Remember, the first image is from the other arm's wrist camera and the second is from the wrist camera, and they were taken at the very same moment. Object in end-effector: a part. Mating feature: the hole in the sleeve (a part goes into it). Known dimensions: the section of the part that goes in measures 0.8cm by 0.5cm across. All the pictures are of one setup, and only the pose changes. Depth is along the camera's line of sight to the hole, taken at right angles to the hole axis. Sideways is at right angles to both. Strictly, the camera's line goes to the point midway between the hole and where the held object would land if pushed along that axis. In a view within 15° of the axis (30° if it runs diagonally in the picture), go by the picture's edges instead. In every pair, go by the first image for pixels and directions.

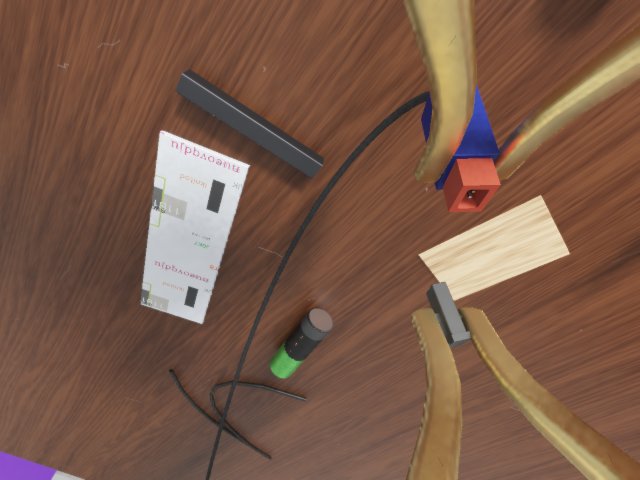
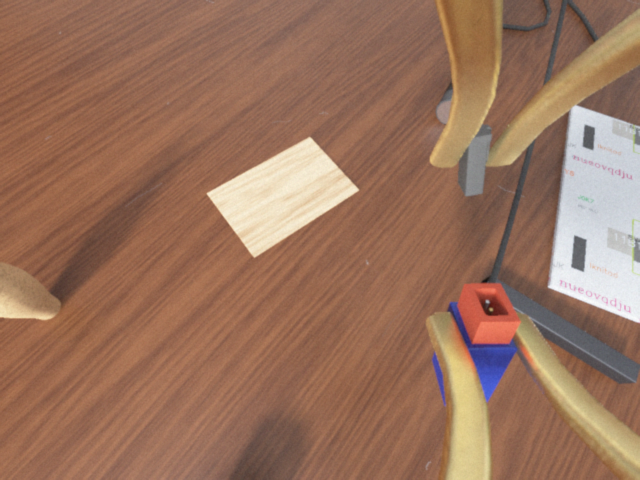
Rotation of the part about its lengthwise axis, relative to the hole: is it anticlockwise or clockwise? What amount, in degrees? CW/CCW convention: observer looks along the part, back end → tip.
0°
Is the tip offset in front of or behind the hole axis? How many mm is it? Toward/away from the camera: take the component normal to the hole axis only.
30.0 mm behind
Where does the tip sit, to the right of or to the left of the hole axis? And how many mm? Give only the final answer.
15.5 mm left
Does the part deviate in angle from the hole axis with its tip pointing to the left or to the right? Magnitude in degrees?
11° left
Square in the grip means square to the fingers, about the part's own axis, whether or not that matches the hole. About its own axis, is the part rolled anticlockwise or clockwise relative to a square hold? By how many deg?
0°
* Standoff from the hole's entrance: 12.0 mm

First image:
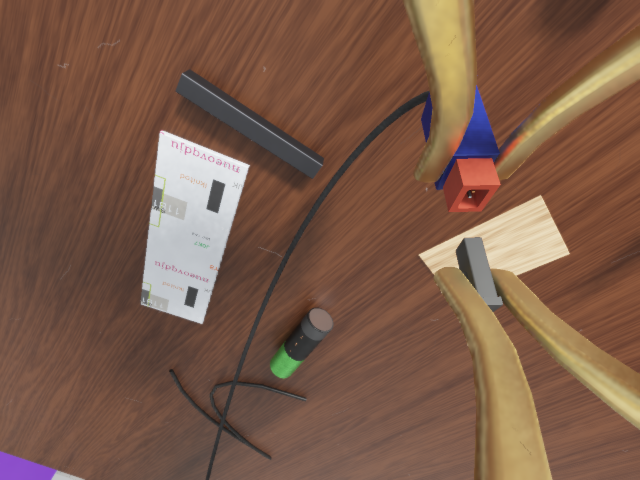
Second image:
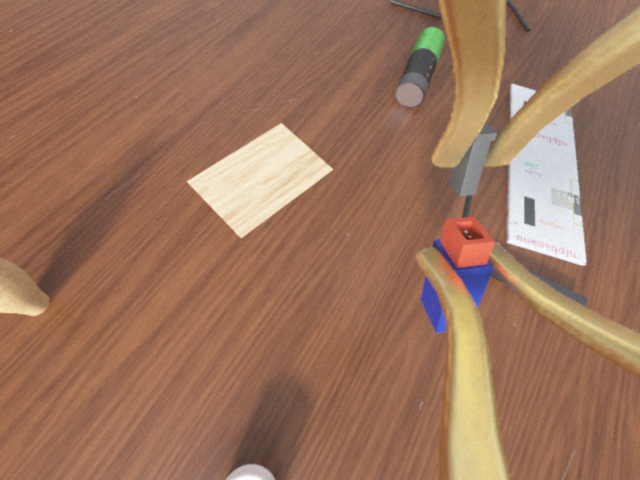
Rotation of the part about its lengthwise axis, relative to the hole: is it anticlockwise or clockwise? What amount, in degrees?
2° anticlockwise
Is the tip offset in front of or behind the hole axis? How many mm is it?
8.3 mm behind
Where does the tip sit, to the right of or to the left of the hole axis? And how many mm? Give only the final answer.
4.0 mm left
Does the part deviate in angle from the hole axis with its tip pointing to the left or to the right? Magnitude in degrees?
0°
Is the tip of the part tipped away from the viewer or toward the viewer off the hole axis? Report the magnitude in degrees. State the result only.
0°
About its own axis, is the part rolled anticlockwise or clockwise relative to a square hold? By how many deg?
10° anticlockwise
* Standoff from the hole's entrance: 8.5 mm

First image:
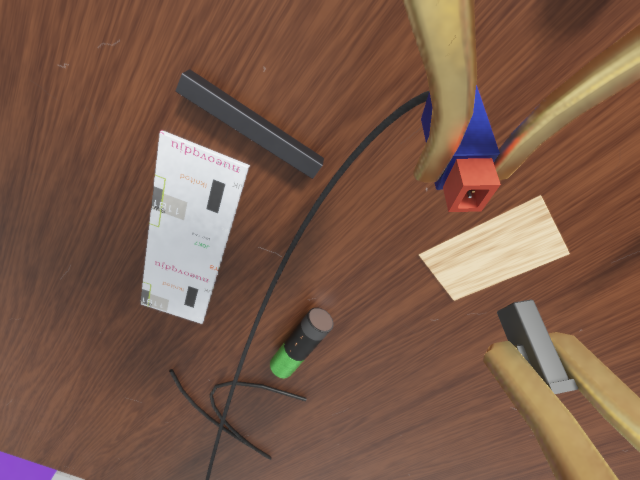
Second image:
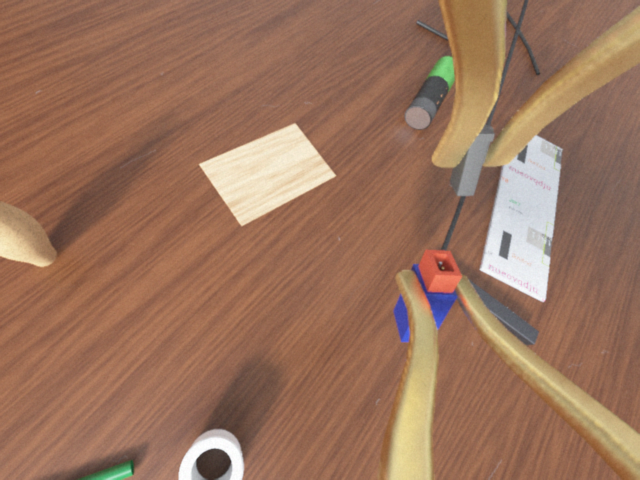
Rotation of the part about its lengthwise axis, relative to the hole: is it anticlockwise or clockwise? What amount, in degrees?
3° clockwise
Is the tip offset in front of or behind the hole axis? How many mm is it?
4.2 mm behind
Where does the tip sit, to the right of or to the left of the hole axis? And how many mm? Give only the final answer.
2.4 mm right
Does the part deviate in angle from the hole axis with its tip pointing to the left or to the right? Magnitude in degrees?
7° left
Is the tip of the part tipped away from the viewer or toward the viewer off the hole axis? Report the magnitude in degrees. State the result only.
6° toward
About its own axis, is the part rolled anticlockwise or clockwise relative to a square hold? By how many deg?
0°
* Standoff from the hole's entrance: 28.3 mm

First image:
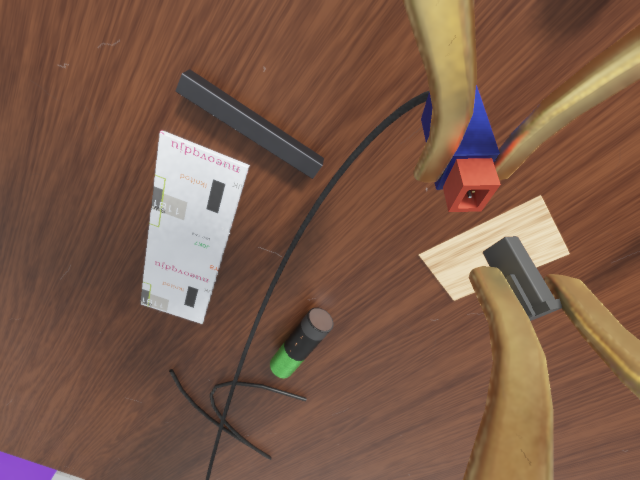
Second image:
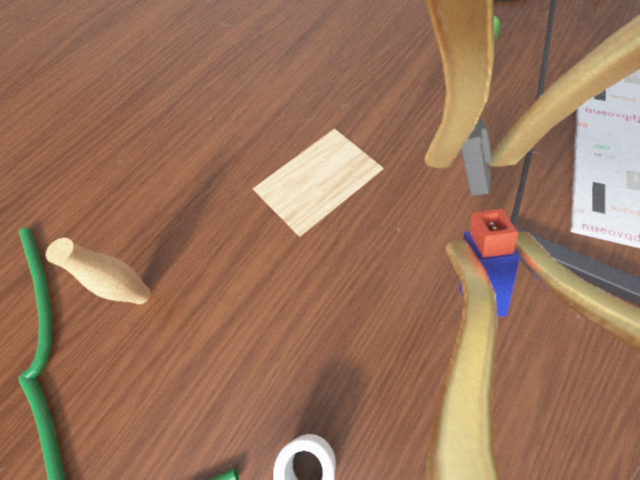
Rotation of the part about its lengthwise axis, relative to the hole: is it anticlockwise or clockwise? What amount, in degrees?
23° clockwise
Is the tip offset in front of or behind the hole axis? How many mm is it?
3.7 mm behind
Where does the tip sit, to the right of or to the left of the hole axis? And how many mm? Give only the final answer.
3.1 mm right
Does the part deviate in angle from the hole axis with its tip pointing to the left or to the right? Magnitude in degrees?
11° left
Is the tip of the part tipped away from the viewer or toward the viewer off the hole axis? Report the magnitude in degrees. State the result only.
7° toward
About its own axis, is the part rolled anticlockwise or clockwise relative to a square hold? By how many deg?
23° clockwise
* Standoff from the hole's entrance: 12.5 mm

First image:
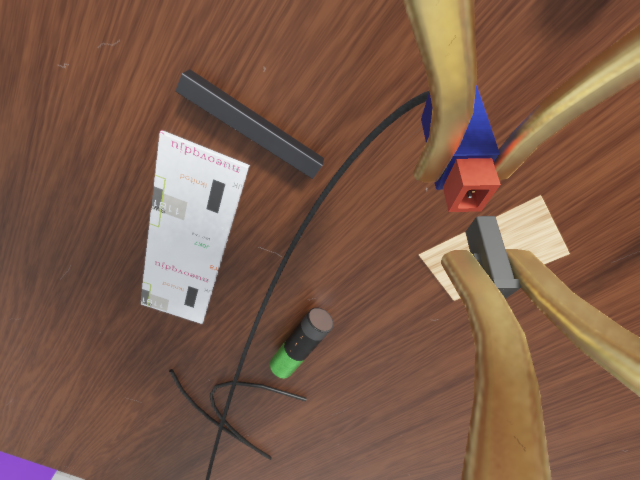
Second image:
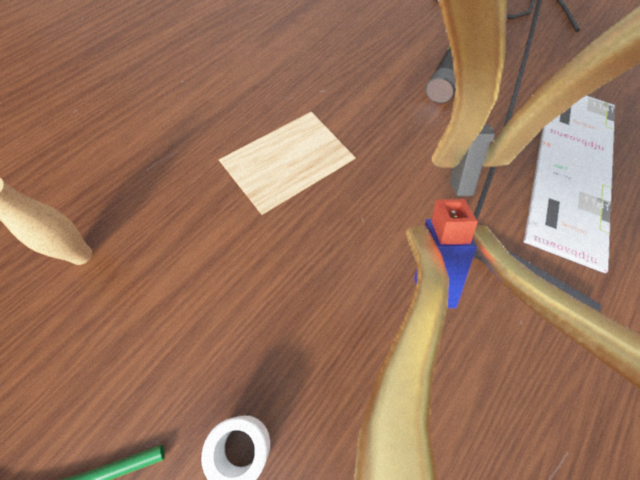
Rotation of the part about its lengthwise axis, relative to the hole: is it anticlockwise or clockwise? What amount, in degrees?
0°
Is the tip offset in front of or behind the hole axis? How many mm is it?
0.0 mm
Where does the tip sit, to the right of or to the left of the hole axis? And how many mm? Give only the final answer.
0.0 mm
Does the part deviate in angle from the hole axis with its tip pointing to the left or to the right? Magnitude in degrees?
0°
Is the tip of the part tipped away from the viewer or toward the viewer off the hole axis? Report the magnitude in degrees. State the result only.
0°
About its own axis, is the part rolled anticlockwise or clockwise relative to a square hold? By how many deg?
0°
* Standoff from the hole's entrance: 7.6 mm
